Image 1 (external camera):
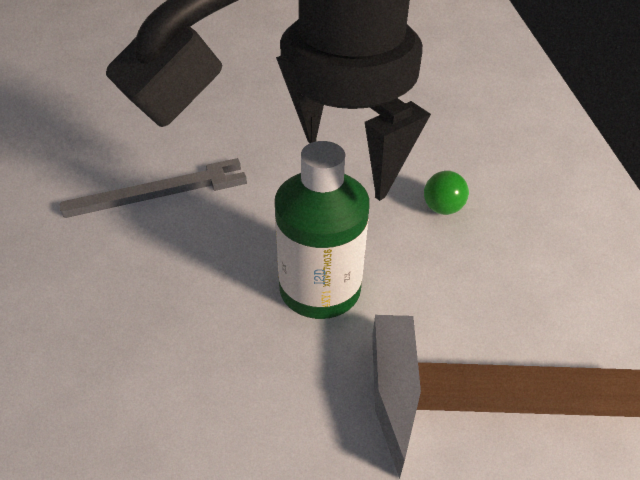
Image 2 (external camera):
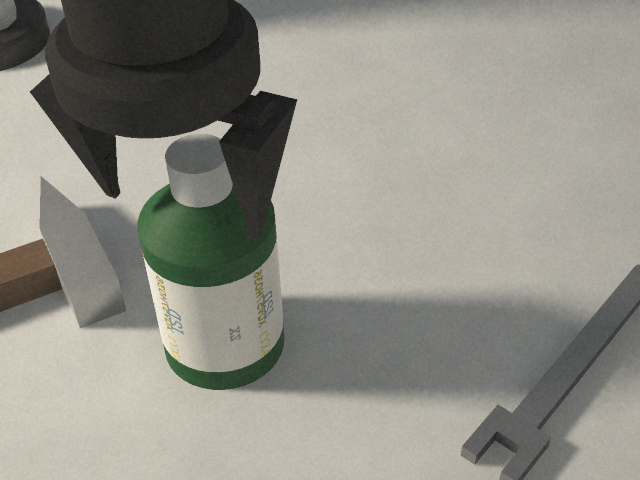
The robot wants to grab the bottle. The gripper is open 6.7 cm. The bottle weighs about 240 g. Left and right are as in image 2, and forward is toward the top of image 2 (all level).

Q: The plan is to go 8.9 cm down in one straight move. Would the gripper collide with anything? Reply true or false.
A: true
